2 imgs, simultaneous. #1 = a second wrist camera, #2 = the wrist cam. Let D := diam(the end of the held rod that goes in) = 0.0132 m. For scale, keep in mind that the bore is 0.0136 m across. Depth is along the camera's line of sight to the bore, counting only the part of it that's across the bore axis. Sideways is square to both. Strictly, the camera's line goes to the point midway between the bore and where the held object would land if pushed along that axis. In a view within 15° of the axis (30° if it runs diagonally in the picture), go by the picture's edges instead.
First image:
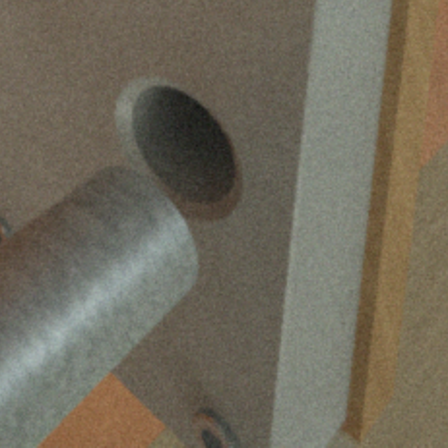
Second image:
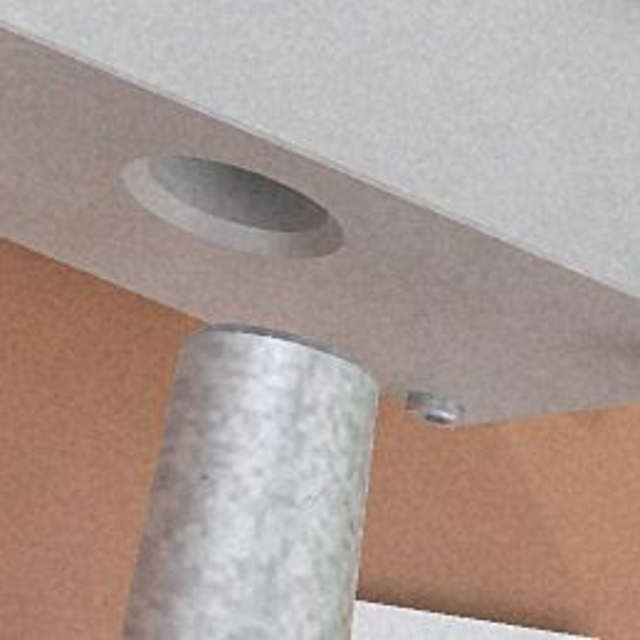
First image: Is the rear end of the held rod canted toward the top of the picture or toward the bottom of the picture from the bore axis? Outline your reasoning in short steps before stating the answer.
Tip at (144, 225)
20 mm back along its center line: (33, 319)
If it were straight, that would be at (29, 302)
The difference has a component of 17.3 px toward the bottom of the picture
At about 13.28 px/mm, that's 17.3 / 13.28 = 1.3 mm
Its rear end leans asin(1.3 / 20) = 4° that way, so its tip points toward the top of the picture
Answer: down
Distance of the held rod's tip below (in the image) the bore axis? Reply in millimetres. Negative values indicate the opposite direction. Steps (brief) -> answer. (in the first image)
Tip at (144, 225), bore at (173, 146)
Gap along the axis ≈ 9.0 mm
Pushed straight in, it lands at (186, 197)
Its miss has a component of 49.6 px toward the bottom of the picture
Scale that way ≈ 10.24 px/mm
Offset = 49.6 / 10.24 = 4.8 mm
Answer: +4.8
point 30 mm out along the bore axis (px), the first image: (10, 241)
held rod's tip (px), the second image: (280, 355)
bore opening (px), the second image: (230, 209)
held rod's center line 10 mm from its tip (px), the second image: (254, 515)
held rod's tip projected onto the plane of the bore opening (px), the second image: (309, 231)
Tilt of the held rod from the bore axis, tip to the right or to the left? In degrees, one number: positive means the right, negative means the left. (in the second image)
-4
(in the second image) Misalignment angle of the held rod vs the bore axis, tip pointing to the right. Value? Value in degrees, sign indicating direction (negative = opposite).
-4
